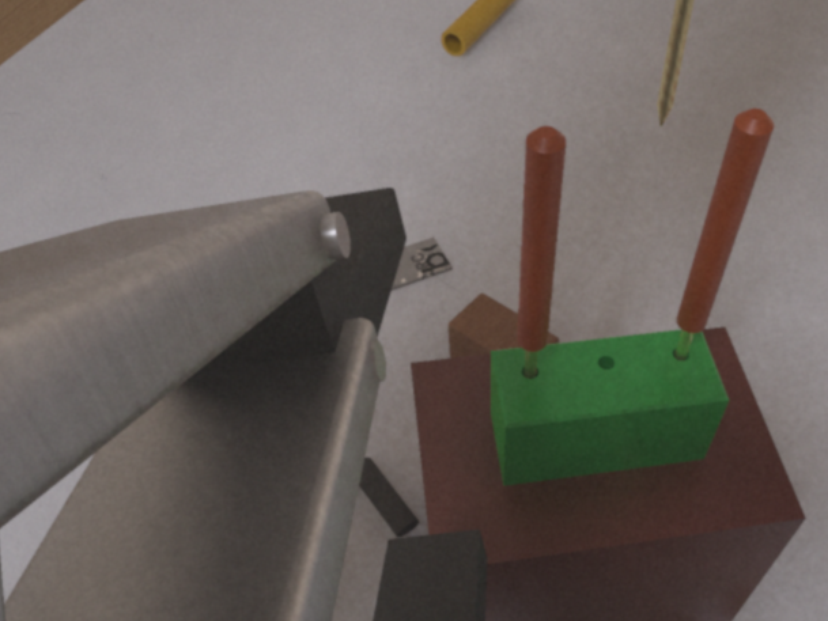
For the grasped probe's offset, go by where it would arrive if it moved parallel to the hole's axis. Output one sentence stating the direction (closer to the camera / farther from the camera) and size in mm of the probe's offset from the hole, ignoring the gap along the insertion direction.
The probe is 4.7 mm farther from the camera.
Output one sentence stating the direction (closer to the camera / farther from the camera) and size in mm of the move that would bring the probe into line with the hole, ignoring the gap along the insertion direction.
Move it 4.7 mm closer to the camera.
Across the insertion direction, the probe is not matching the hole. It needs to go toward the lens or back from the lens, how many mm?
Toward the lens, 4.7 mm.
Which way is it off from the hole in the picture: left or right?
Right
